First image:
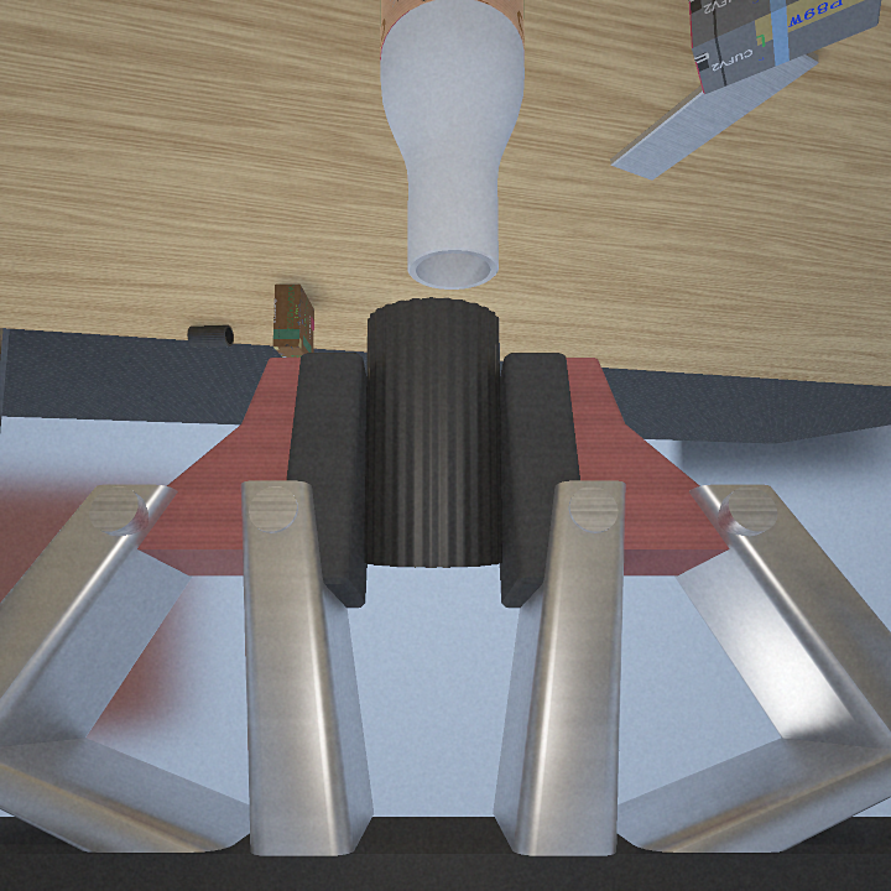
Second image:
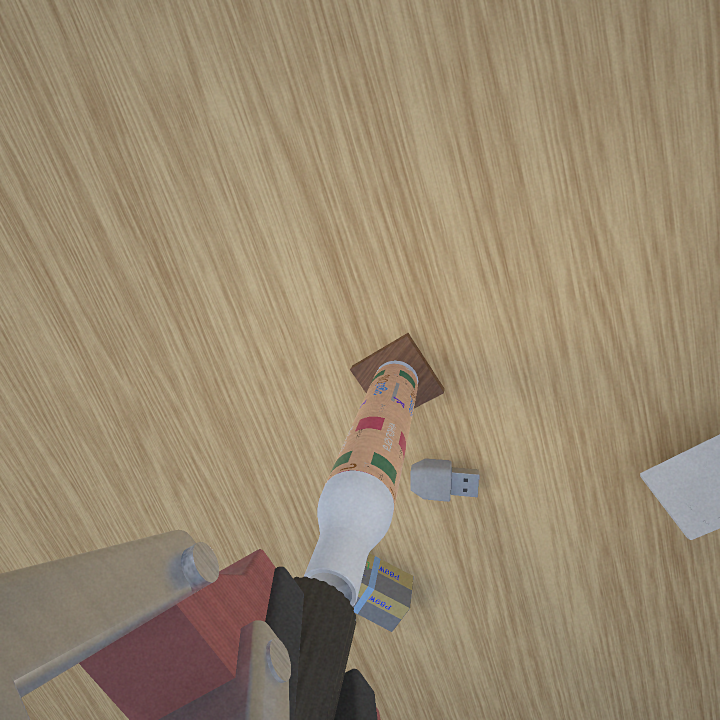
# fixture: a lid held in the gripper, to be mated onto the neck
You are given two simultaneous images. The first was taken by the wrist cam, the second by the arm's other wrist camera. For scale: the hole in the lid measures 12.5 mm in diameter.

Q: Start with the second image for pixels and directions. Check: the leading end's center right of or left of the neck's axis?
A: left

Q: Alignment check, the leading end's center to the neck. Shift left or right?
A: right

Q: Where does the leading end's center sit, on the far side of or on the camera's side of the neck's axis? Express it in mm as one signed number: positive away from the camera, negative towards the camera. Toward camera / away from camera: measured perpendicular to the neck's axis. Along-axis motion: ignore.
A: -1.8

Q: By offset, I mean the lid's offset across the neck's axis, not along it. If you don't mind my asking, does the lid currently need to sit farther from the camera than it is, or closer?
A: farther

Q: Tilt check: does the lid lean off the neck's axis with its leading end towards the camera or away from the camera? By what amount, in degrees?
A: 0°
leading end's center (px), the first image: [433, 323]
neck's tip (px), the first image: [453, 271]
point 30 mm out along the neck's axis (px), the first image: [454, 512]
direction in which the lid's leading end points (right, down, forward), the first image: [0.00, -0.99, 0.11]
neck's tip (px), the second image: [329, 591]
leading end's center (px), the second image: [312, 611]
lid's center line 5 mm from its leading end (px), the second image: [304, 636]
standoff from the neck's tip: 6.8 mm
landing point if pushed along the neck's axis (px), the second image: [322, 581]
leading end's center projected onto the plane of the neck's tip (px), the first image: [433, 271]

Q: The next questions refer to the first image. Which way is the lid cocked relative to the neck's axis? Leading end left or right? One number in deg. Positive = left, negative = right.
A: 0

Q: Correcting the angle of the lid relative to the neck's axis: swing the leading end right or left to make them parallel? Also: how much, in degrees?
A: 0°
